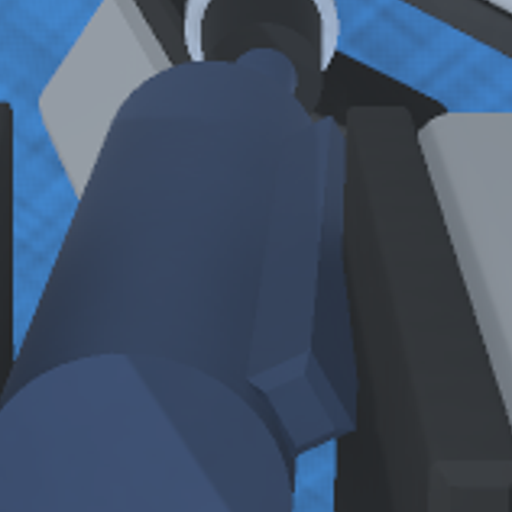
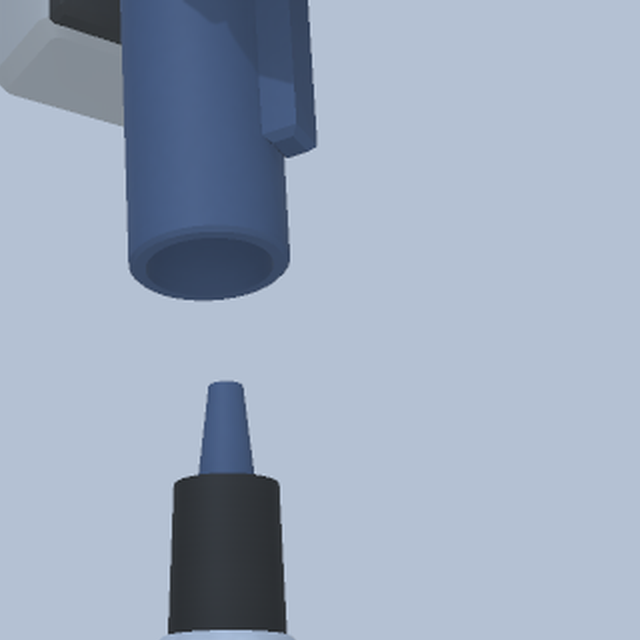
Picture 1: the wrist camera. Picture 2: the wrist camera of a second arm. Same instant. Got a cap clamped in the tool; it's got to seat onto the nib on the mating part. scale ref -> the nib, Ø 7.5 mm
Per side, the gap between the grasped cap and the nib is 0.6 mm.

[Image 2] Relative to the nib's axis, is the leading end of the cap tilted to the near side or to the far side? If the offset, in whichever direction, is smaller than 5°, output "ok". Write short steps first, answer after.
Leading end at (209, 268)
10 mm back along its center line: (203, 133)
If it were straight, that would be at (208, 129)
The difference has a component of 4.2 px to the far side
At about 7.22 px/mm, that's 4.2 / 7.22 = 0.6 mm
Its tail end leans asin(0.6 / 10) = 3° that way, so its leading end points to the near side
Final answer: ok
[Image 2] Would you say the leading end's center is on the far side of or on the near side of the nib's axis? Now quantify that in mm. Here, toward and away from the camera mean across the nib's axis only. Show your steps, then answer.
Image 2: leading end at (209, 268), nib at (225, 386)
Image 1: leading end at (213, 163), nib at (264, 115)
Let g be the gap along the axis, d the offset away from image 2's camera, and s the offset to the right in image 2
s ≈ -1.0 mm
In image 2 it looks 7.9 mm out along the axis: 0.95 g - 0.3 d = 7.9
In image 1 it looks -2.6 mm across the axis (right is positive): -0.82 d + 0.57 s = -2.6
Solving: g = 9.1 mm, d = 2.5 mm
Final answer: Far side, 2.5 mm
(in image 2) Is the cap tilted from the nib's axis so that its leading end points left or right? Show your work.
Leading end at (209, 268)
10 mm back along its center line: (203, 133)
If it were straight, that would be at (208, 129)
The difference has a component of 5.5 px left
At about 14.51 px/mm, that's 5.5 / 14.51 = 0.4 mm
Its tail end leans asin(0.4 / 10) = 2° that way, so its leading end points right
Final answer: Right
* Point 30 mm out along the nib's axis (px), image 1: (273, 350)
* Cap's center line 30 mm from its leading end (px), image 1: (145, 443)
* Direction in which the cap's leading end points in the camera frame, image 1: [0.10, -0.24, 0.97]
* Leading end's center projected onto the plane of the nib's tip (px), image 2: (210, 397)
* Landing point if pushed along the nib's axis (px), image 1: (215, 106)
